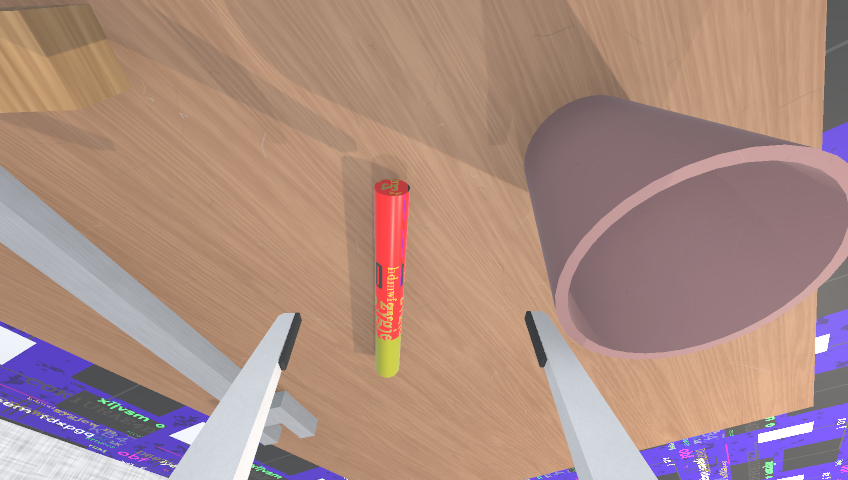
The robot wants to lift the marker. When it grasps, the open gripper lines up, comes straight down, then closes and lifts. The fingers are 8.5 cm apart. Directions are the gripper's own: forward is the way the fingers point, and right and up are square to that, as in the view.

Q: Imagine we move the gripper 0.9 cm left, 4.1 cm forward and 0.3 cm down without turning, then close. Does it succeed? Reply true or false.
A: false
